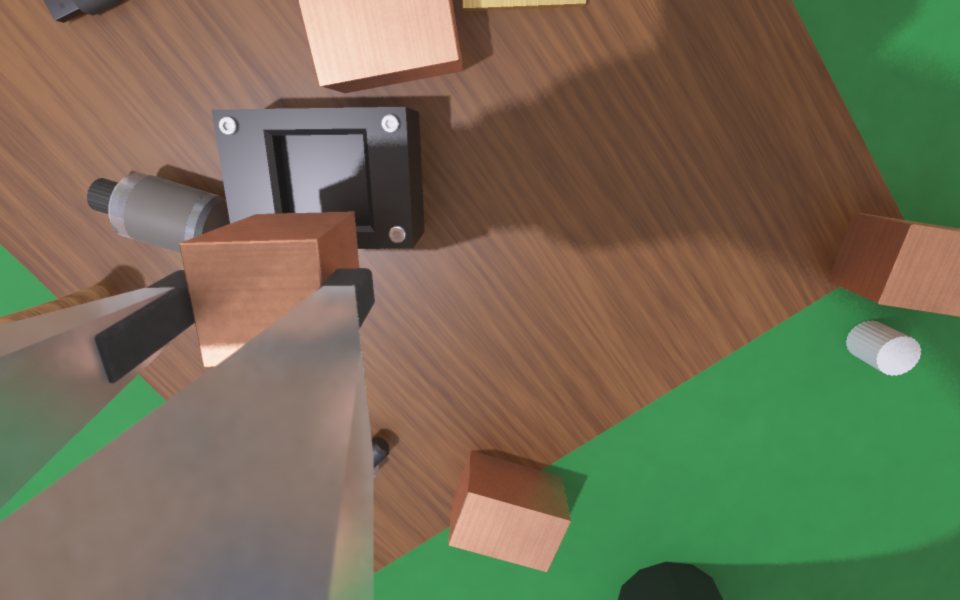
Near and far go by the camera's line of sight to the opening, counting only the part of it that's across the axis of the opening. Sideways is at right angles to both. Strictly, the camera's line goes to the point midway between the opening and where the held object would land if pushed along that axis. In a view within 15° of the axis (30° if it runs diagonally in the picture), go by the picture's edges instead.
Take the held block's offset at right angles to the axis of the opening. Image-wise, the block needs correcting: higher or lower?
Higher
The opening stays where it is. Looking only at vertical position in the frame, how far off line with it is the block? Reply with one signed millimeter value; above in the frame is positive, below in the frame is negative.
-22.2 mm
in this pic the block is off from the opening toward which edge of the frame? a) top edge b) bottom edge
b
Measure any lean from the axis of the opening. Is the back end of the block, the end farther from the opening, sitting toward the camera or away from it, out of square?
Toward the camera
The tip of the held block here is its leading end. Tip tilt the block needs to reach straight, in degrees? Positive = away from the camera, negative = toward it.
-4°
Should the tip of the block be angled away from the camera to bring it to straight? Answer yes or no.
no
